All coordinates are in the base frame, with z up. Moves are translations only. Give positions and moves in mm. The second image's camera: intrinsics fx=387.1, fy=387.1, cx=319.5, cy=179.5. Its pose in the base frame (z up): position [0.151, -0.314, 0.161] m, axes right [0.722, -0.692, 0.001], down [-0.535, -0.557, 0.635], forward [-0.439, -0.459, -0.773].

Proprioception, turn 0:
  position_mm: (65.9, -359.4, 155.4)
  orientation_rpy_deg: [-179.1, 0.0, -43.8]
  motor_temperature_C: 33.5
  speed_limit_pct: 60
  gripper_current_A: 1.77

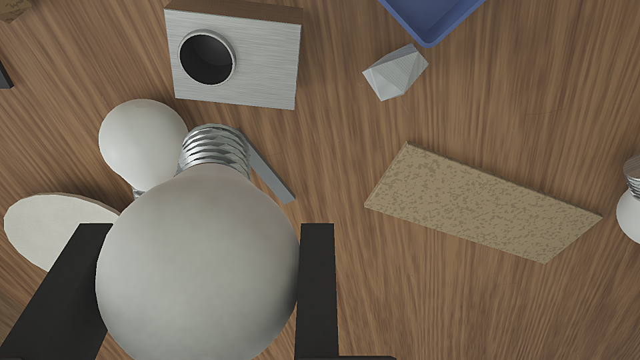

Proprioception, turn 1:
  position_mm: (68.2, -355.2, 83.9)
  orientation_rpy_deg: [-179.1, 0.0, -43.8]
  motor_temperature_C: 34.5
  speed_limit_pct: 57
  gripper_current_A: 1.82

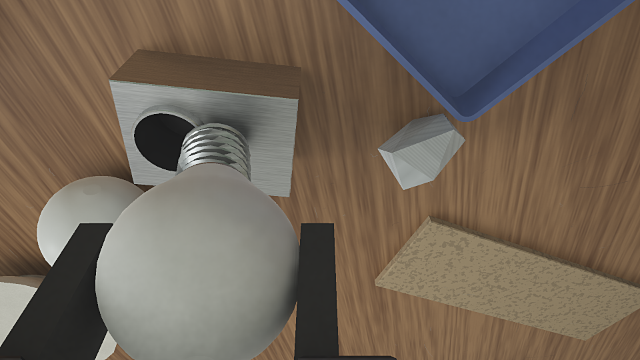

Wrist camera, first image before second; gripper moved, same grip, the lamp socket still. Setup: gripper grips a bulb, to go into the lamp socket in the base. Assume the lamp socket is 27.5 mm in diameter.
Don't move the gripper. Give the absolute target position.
(68.2, -355.2, 83.9)

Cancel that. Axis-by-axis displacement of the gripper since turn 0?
(2.3, 4.2, -71.5)

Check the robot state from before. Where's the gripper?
(68.2, -355.2, 83.9)
